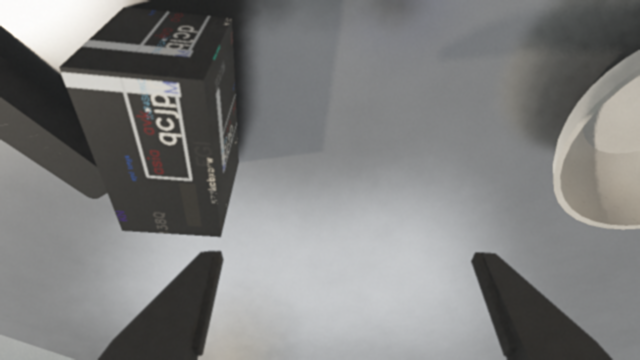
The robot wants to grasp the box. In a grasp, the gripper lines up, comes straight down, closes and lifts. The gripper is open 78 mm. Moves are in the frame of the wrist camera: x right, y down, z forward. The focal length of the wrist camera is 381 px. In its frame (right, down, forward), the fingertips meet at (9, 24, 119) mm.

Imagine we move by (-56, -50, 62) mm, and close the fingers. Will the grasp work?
No.
